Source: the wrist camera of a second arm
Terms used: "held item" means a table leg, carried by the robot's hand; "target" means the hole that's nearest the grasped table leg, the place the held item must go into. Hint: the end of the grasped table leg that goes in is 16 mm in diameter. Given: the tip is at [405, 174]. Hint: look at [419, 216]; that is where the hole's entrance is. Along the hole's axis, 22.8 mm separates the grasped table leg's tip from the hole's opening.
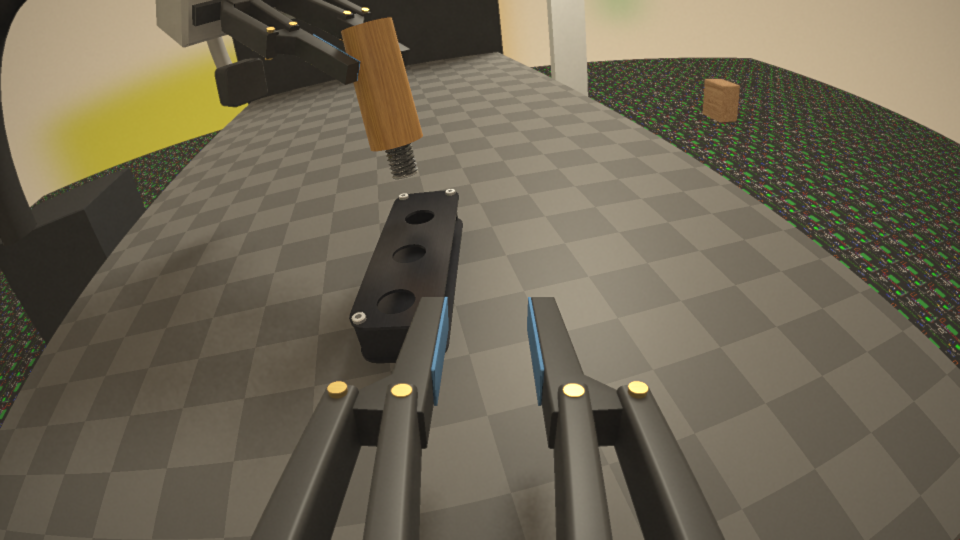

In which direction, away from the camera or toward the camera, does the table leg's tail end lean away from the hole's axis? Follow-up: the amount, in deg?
away, 7°
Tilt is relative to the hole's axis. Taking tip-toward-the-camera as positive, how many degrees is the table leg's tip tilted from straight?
7 degrees
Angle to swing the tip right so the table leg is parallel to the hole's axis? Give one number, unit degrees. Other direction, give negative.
-5
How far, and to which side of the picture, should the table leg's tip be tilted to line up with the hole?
5° to the left
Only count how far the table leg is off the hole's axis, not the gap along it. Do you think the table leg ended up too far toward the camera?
No
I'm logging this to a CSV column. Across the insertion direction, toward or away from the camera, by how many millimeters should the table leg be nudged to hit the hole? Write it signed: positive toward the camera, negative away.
11
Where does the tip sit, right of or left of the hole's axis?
left
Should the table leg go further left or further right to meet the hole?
right
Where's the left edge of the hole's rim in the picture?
[404, 219]
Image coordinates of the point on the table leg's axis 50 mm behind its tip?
[383, 90]
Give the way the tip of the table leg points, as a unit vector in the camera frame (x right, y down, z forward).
[0.20, 0.86, 0.47]
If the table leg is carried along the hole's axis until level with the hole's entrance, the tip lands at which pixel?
[412, 209]
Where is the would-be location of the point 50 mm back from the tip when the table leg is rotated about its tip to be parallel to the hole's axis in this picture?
[390, 90]
